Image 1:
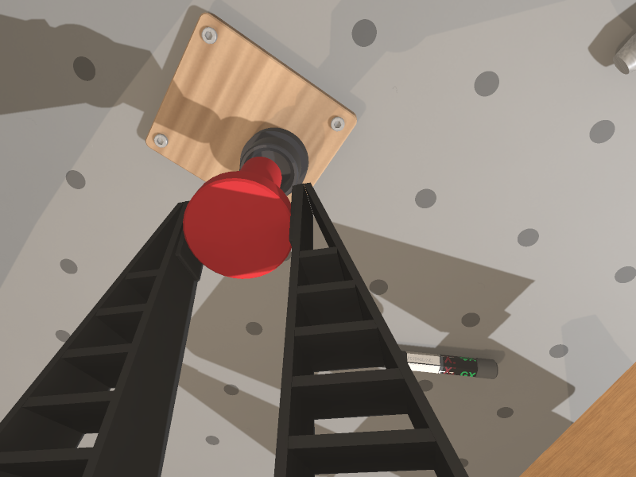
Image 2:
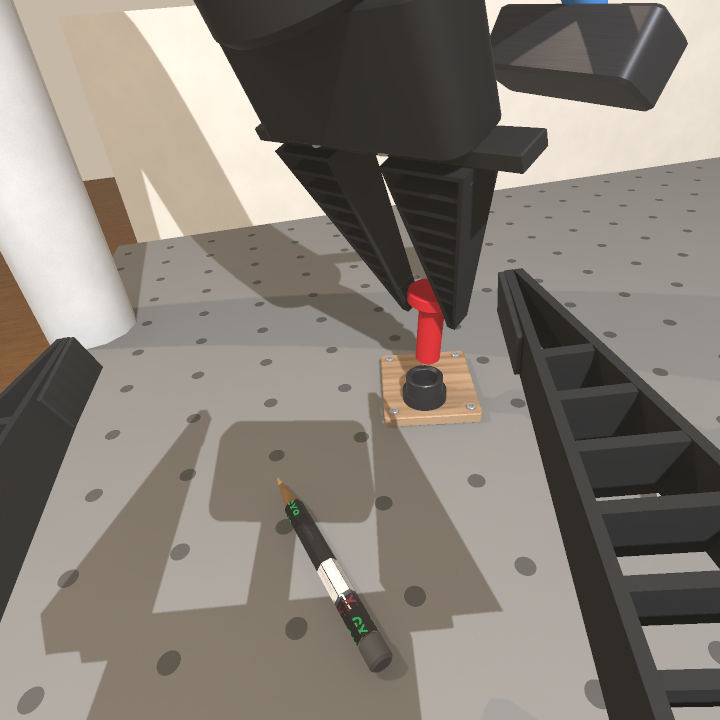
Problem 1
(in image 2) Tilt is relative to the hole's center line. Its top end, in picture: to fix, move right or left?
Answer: left
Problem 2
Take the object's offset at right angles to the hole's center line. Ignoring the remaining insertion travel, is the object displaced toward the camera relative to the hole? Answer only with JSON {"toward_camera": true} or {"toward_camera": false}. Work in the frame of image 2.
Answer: {"toward_camera": false}
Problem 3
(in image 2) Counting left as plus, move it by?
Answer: 2 mm
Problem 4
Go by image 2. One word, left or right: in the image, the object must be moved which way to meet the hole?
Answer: left
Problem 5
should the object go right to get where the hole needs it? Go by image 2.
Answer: no
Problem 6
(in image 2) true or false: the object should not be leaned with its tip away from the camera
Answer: true
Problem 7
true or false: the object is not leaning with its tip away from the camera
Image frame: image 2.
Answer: false
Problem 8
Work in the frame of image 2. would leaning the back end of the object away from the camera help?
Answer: yes
